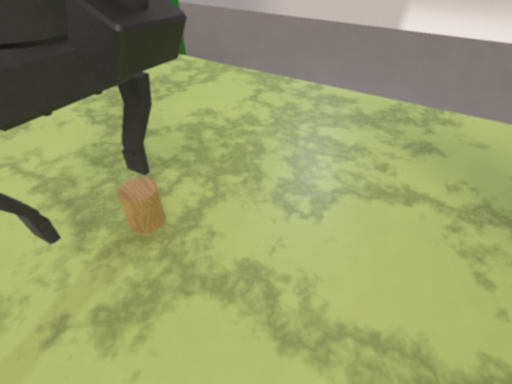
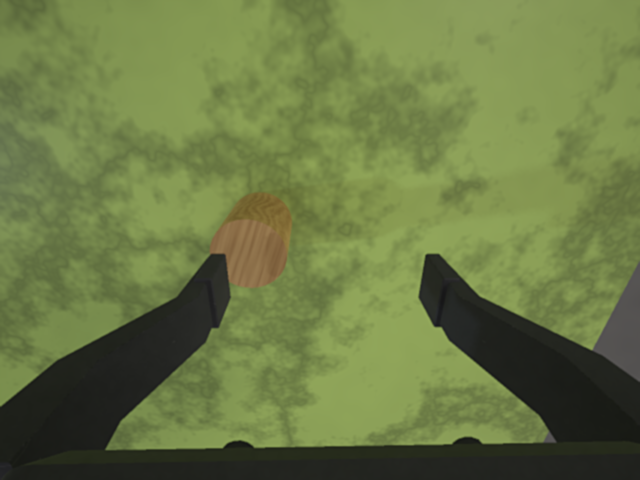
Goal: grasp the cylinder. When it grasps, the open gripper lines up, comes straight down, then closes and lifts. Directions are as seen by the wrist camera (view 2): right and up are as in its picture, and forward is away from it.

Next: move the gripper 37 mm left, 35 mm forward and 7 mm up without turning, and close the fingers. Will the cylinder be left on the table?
No
